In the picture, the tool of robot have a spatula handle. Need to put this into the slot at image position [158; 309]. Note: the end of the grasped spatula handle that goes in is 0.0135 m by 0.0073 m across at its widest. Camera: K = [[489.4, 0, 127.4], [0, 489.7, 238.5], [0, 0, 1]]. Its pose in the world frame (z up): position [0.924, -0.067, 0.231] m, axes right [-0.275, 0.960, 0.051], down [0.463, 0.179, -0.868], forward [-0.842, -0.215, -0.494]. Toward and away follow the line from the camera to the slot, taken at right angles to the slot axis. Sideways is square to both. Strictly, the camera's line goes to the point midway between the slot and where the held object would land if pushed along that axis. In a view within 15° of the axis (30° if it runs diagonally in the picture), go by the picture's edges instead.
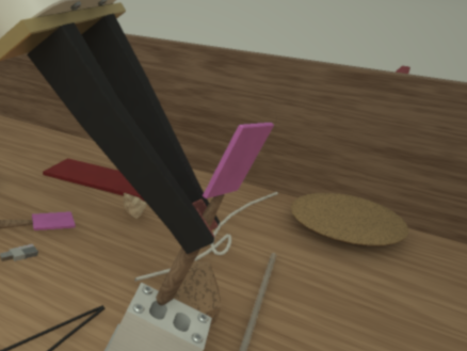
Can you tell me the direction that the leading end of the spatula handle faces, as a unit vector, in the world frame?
[-0.01, -0.30, -0.95]
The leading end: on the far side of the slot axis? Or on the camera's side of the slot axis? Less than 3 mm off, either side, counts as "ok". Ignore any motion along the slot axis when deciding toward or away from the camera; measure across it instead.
Far side
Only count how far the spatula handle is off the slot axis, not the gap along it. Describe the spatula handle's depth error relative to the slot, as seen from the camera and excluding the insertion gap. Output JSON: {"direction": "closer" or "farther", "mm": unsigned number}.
{"direction": "farther", "mm": 7.2}
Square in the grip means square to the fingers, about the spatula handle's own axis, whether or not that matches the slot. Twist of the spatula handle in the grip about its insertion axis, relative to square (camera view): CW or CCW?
CW
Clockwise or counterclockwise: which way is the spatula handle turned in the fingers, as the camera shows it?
clockwise
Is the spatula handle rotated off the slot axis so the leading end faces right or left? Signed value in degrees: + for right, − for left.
0
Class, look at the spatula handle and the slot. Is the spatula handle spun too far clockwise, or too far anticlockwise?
clockwise
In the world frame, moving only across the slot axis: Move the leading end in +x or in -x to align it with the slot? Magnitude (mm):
+x, 7.2 mm
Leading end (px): (162, 302)
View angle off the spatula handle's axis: 52°
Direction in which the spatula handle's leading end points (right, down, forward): [-0.34, 0.77, 0.54]
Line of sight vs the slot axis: 51°
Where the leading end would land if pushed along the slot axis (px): (161, 303)
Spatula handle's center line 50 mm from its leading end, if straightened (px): (196, 238)
